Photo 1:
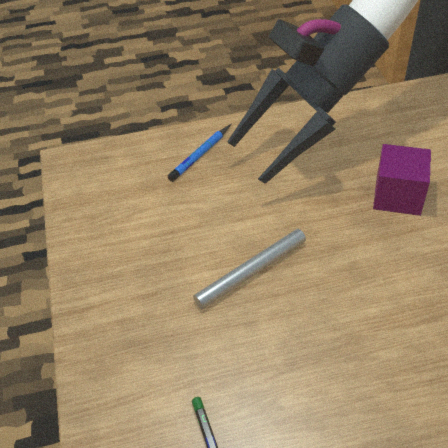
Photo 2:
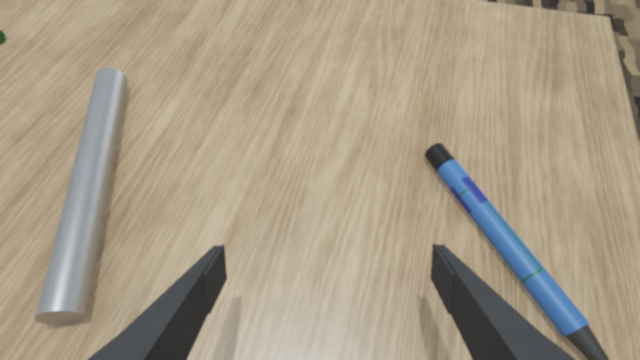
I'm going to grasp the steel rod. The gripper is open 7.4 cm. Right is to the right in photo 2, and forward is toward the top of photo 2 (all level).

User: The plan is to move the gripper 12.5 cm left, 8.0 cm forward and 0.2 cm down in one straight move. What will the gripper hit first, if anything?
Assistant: Nothing

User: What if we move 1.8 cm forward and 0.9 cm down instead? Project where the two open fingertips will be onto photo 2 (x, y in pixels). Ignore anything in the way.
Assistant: (236, 229) and (419, 228)

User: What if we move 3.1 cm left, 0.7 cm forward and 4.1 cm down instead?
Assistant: (179, 285) and (341, 284)

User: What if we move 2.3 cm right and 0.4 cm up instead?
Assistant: (288, 256) and (499, 256)

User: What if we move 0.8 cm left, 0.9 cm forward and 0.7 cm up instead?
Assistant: (201, 232) and (407, 231)

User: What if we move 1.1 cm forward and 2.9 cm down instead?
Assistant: (243, 264) and (413, 263)
